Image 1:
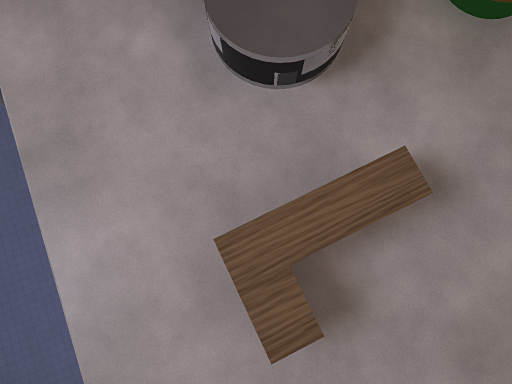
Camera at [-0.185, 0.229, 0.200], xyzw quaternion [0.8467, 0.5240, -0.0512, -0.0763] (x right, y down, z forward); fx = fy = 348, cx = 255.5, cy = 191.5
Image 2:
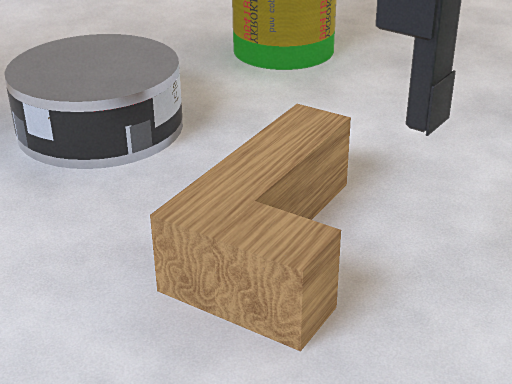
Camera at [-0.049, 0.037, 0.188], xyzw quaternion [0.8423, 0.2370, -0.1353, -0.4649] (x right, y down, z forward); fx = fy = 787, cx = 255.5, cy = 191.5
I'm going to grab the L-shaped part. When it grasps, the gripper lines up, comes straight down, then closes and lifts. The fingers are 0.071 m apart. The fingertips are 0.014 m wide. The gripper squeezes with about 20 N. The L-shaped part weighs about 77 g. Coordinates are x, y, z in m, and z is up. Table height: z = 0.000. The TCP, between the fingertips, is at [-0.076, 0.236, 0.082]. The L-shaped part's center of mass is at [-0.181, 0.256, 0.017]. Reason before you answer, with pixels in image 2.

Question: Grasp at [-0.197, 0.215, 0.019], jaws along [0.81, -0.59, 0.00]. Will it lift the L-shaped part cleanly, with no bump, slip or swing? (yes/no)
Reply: Open fingertips: [143, 203] and [200, 312]
Their height above the table: 0.019 m
Way in: clear.
The fingers overlap it by 0.016 m from their tips.
They meet a corner or a slope.
That's too steep for friction to hold.
Answer: no
